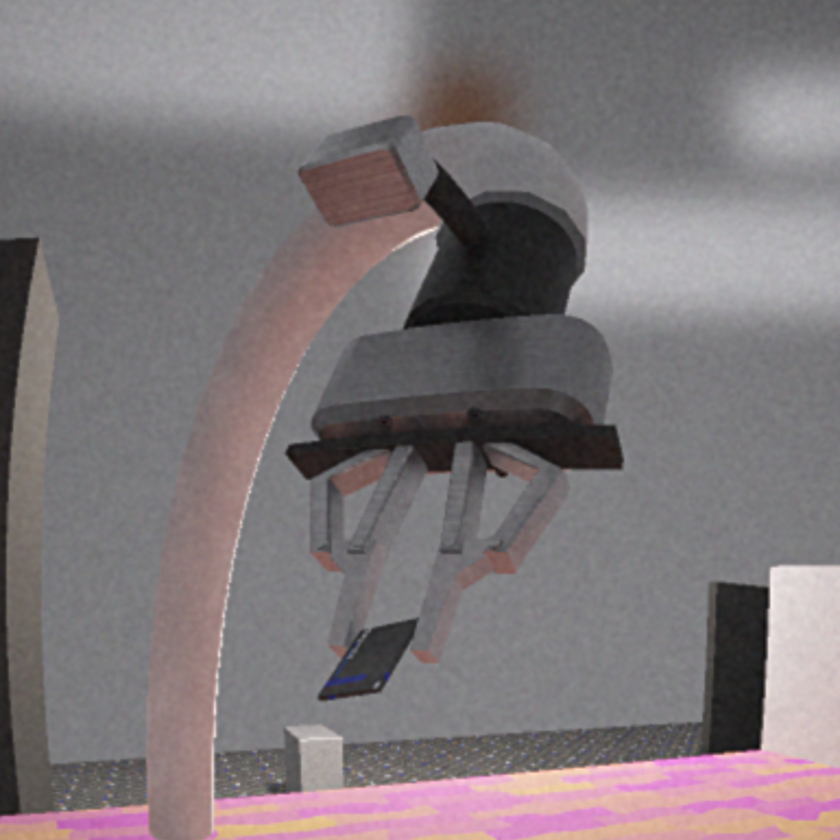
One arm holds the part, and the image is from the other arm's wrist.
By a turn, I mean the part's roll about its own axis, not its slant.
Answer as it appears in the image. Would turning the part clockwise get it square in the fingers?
Yes
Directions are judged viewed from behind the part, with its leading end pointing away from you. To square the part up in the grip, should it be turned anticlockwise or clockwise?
Anticlockwise
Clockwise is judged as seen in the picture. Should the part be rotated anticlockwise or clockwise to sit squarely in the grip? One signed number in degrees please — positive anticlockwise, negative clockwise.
-15
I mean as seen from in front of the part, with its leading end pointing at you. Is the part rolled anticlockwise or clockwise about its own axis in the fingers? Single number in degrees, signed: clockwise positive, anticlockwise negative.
-15
